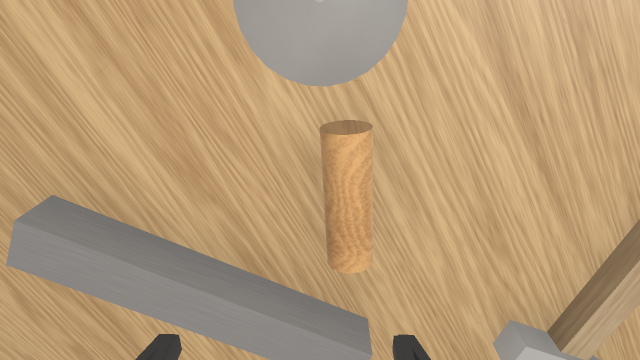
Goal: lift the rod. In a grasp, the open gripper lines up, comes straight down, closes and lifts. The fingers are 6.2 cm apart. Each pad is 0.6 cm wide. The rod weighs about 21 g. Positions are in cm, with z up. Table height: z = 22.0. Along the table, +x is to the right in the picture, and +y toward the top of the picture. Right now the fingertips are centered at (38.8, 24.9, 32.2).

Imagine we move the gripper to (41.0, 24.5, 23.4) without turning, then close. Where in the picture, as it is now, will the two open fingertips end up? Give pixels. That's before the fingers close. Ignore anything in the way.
(284, 213) and (408, 213)

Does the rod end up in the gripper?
Yes

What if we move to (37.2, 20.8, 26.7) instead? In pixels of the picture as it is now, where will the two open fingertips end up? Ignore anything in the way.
(200, 314) and (333, 315)

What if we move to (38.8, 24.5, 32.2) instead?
(183, 353) and (391, 354)

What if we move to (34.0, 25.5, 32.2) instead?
(14, 326) and (227, 327)
